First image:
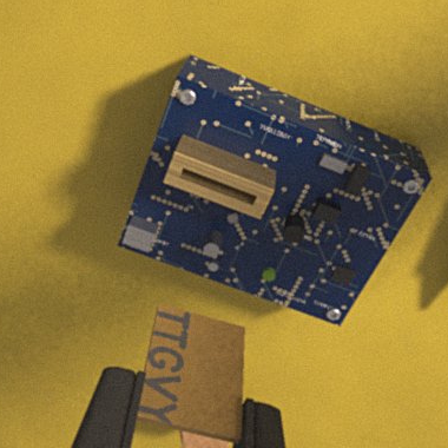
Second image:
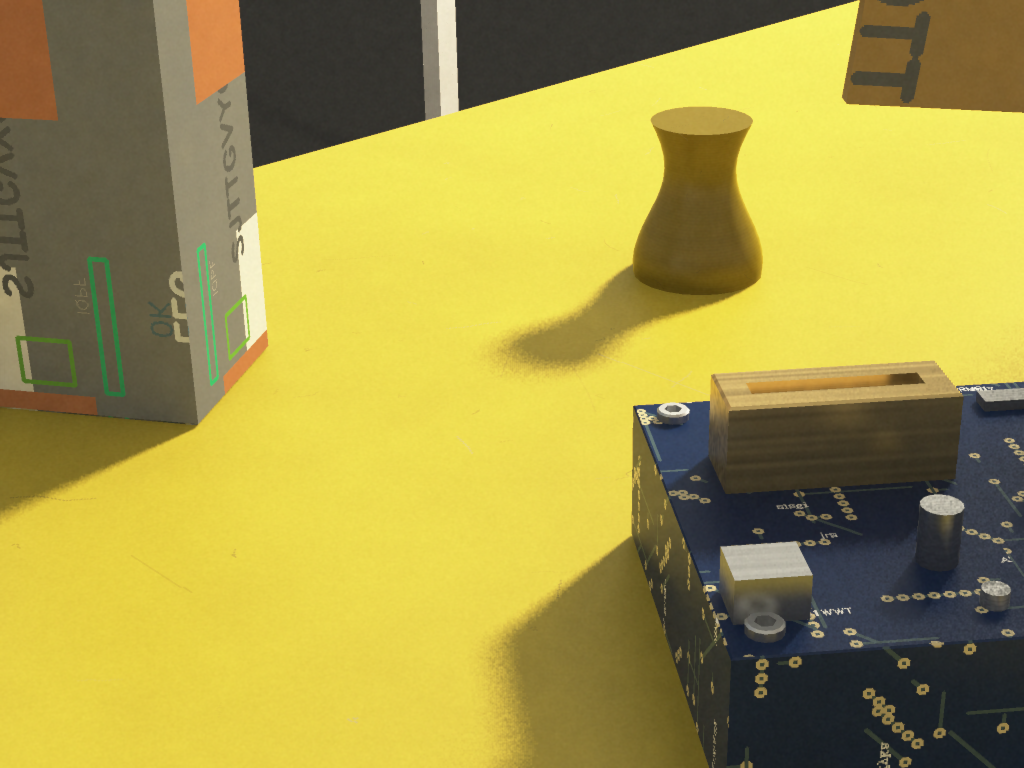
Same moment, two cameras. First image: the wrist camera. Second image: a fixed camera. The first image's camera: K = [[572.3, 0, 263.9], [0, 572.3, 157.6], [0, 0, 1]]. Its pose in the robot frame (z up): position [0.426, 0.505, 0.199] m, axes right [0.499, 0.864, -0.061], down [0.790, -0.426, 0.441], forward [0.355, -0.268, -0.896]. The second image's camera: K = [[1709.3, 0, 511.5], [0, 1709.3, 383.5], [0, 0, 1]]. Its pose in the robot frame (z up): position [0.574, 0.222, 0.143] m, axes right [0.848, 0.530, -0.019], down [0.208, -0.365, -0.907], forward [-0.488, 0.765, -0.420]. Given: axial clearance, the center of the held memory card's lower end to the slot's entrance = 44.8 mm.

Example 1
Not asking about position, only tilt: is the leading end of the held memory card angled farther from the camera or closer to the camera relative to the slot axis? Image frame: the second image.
farther
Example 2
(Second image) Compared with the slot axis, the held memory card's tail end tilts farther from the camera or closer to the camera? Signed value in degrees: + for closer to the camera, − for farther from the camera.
2.4
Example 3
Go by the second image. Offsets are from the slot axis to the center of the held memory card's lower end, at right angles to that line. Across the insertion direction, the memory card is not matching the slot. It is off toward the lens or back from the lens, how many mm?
Toward the lens, 10.6 mm.
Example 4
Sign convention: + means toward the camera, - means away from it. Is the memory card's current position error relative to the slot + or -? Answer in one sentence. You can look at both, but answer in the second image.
The error is +.
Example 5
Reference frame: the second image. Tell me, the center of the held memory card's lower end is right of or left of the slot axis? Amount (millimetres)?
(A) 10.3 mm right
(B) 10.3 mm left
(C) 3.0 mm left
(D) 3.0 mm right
A
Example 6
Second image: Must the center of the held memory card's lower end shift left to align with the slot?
yes
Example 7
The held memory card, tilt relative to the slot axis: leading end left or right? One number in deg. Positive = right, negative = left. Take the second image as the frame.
-6.6
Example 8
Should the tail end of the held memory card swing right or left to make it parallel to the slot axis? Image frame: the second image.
left
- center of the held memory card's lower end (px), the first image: (201, 317)
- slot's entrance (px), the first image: (218, 186)
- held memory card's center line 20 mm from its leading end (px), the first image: (193, 382)
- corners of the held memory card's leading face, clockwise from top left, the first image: (159, 302), (245, 326), (242, 331), (157, 308)
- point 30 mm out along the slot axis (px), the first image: (204, 239)
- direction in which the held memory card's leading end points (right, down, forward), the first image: [0.00, -0.53, 0.85]
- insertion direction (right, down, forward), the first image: [0.06, -0.44, 0.90]
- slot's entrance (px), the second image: (835, 383)
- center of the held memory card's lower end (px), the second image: (934, 106)
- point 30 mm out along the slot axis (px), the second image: (848, 186)
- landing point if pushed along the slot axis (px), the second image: (906, 420)
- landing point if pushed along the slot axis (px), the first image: (222, 225)
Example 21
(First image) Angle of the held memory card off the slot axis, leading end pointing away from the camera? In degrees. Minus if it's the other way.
-5.1
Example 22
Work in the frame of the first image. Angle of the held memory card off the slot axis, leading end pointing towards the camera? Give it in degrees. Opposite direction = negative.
5.1
